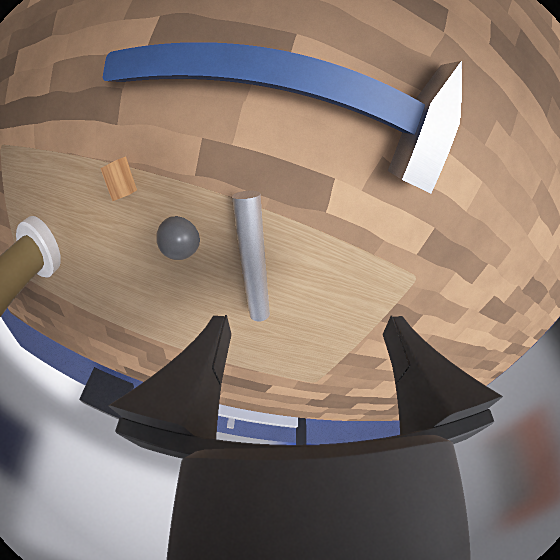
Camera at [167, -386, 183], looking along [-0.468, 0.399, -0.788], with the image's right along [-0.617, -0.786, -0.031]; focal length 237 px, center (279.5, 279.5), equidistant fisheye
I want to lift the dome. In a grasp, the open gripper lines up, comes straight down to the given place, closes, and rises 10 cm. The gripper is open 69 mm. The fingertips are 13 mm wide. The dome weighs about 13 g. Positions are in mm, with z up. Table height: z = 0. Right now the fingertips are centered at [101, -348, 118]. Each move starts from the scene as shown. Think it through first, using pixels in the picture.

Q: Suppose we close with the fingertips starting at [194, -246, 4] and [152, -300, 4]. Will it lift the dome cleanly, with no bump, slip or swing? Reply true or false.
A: Open fingertips: [145, 212] and [215, 206]
Their height above the table: 4 mm
Way in: clear.
Between the pads: nothing. They close 2 mm to the side of it.
Answer: false

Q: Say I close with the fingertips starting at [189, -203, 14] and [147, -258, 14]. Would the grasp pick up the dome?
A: Open fingertips: [124, 247] and [184, 244]
Their height above the table: 14 mm
Way in: a finger hits the dome at [183, 244].
Answer: No
